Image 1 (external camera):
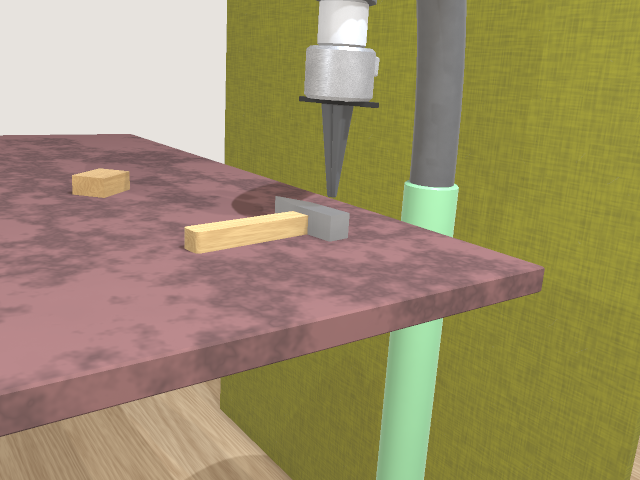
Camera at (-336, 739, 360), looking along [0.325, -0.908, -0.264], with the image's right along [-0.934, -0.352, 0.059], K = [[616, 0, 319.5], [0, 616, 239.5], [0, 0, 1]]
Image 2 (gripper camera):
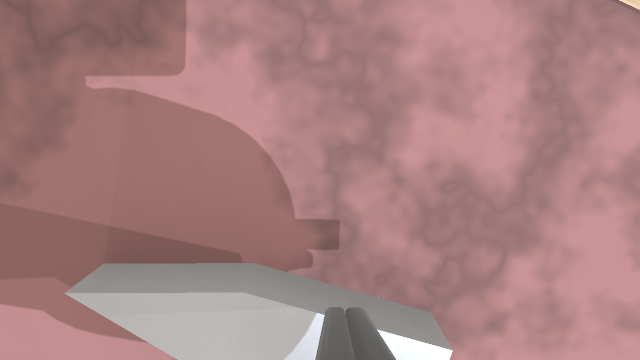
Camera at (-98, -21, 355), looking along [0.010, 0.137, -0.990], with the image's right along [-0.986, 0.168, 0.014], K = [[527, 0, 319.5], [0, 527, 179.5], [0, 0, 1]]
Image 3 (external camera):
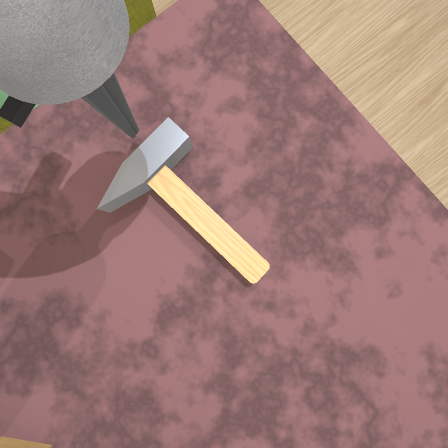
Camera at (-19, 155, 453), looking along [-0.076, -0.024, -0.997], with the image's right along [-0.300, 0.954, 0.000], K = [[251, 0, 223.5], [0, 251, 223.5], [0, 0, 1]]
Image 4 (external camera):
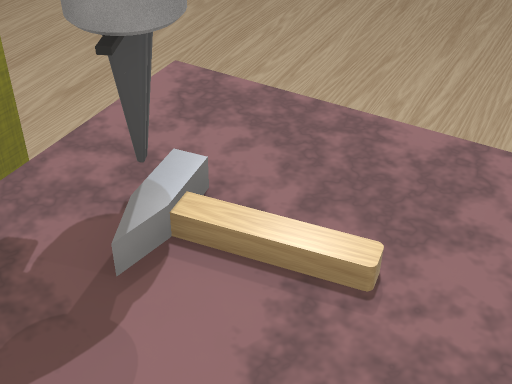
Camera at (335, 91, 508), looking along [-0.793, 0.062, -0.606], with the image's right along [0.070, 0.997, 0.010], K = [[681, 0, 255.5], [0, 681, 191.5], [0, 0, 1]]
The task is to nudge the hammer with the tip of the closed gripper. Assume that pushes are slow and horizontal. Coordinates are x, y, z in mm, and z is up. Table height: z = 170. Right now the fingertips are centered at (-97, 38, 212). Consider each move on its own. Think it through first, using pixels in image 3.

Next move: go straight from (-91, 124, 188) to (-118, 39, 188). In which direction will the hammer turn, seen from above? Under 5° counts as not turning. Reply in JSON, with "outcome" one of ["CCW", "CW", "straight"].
Center of mass: (155, 168)
Path: (216, 171) to (150, 126)
Looking along the push, its line passes 35 mm right of the center of mass.
Pushing on the right turns it counterclockwise.
Answer: {"outcome": "CCW"}

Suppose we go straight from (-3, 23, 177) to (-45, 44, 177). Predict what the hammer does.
Center of mass: (155, 168)
Path: (106, 222) to (135, 192)
The line of the push goes through the center of mass.
The fingertip meets that side 74° from head-on, so it slides along it, and the force ends up left of the center of mass.
That turns it clockwise.
Answer: It slides, and turns clockwise by about 10° (seen from above).
